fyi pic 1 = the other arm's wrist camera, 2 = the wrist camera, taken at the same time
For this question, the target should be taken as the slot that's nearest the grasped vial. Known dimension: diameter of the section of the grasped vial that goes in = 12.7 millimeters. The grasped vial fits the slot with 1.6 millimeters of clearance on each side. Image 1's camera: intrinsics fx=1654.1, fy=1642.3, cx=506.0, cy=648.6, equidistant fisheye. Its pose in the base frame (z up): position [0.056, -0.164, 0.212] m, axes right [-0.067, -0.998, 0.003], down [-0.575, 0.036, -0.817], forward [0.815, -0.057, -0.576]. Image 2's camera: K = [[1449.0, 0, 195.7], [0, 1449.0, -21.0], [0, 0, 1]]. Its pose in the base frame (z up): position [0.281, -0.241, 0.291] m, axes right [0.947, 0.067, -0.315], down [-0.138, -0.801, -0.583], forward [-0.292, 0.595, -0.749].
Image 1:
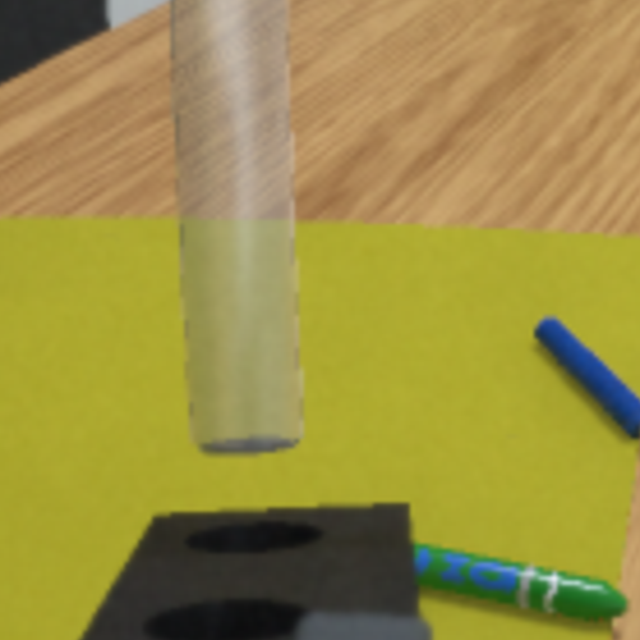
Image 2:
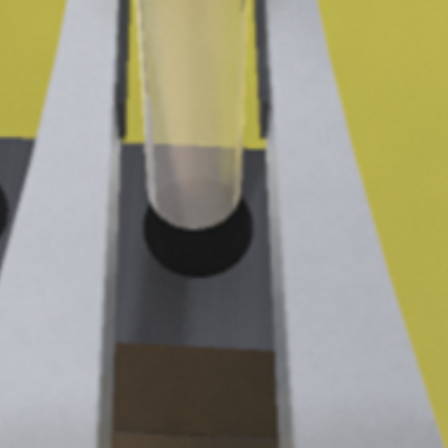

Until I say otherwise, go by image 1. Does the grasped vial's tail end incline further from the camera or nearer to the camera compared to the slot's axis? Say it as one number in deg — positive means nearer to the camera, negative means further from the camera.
0
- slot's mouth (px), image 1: (254, 537)
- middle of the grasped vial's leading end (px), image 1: (247, 446)
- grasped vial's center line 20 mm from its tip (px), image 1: (238, 267)
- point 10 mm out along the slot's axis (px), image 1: (249, 450)
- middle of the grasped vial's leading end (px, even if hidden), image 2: (194, 189)
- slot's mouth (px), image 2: (198, 226)
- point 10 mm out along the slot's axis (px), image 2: (198, 193)
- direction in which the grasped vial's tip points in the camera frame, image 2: [0.00, 0.60, 0.80]
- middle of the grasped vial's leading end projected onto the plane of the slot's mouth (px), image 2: (194, 225)
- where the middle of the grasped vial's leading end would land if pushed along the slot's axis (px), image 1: (252, 538)
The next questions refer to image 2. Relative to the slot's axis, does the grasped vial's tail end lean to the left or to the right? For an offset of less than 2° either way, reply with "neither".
neither
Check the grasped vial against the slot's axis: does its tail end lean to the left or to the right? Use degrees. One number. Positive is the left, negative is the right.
0
